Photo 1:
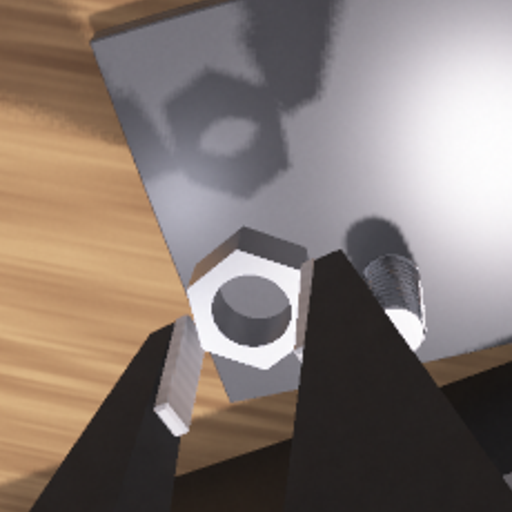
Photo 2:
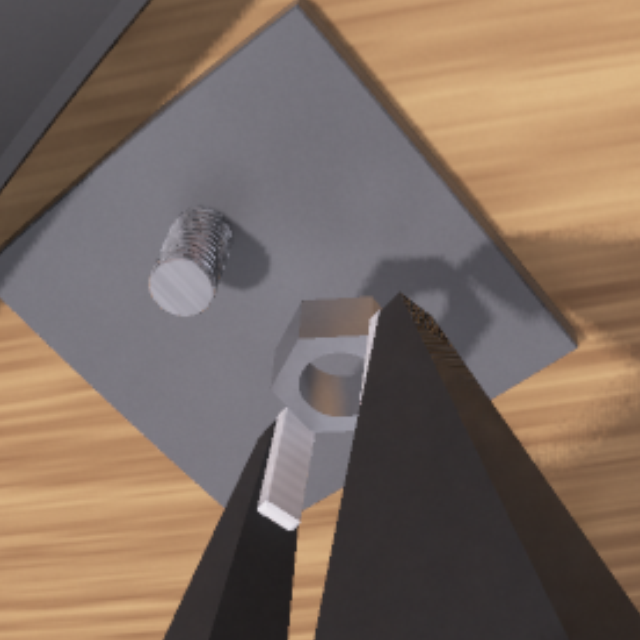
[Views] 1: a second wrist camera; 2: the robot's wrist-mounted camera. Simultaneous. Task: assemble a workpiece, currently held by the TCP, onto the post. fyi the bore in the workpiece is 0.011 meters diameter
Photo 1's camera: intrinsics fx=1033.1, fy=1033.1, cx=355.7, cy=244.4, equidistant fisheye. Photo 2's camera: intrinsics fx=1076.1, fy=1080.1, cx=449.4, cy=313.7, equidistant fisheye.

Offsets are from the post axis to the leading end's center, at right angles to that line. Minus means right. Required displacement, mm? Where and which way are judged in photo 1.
-20.6 mm
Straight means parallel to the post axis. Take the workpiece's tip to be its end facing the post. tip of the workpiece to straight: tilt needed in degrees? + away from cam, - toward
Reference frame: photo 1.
-5°
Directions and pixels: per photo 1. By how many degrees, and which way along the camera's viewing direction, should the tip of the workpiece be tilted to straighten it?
5° toward the camera
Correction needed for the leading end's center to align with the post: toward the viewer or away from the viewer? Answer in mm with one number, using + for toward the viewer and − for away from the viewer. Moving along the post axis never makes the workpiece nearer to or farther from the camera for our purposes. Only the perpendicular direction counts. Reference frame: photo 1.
-12.1
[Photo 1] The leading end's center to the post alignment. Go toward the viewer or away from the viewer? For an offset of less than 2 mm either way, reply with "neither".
Away
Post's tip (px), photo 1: [394, 333]
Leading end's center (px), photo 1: [257, 284]
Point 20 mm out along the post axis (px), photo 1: [398, 413]
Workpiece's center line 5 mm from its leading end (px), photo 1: [254, 300]
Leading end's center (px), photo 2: [342, 345]
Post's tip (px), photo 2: [181, 288]
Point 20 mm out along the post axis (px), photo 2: [150, 369]
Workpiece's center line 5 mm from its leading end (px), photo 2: [341, 368]
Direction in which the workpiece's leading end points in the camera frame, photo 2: [-0.05, -0.60, 0.80]
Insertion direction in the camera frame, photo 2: [-0.01, -0.53, 0.85]
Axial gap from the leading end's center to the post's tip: 7.2 mm
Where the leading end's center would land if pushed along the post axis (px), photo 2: [346, 317]
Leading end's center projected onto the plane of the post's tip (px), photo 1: [261, 259]
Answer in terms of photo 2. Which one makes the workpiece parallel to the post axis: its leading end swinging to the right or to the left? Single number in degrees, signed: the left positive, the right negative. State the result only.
-4
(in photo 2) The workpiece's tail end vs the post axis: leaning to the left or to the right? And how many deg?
4° right
